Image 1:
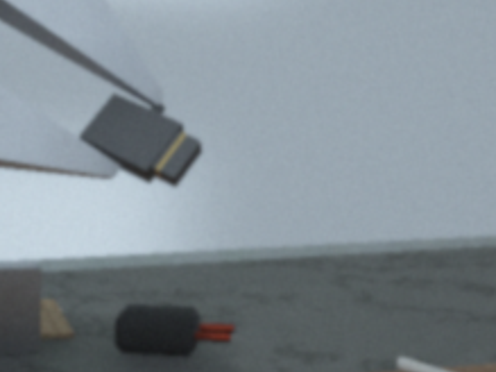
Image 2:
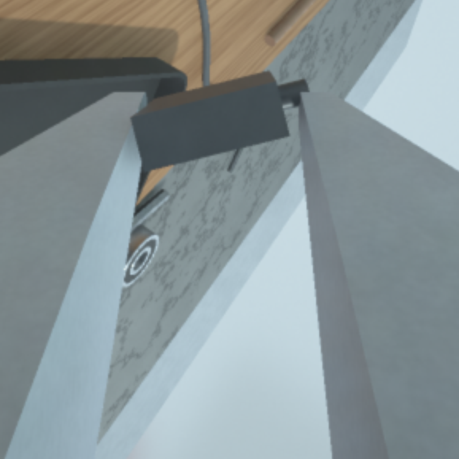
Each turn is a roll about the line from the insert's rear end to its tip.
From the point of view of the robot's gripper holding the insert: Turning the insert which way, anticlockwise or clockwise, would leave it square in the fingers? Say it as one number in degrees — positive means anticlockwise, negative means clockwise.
-14
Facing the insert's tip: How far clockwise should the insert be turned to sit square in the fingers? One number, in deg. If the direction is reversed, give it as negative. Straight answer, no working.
-14
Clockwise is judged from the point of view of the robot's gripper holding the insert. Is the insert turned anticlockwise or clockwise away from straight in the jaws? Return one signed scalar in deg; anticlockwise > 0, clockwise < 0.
14
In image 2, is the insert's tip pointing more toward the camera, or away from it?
Away
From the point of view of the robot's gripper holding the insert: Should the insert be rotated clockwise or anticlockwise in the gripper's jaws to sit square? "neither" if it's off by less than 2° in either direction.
Clockwise
